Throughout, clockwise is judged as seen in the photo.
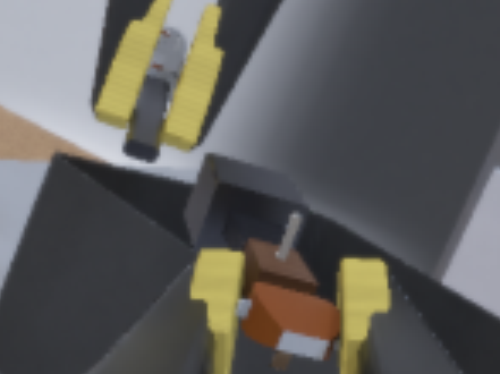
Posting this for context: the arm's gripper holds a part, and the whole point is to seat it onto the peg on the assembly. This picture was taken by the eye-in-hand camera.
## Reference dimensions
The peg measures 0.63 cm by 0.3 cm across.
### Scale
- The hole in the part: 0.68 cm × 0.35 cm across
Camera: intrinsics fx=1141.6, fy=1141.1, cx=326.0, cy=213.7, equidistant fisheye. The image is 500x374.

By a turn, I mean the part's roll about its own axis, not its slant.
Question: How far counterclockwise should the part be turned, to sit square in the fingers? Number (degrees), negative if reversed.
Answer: 17
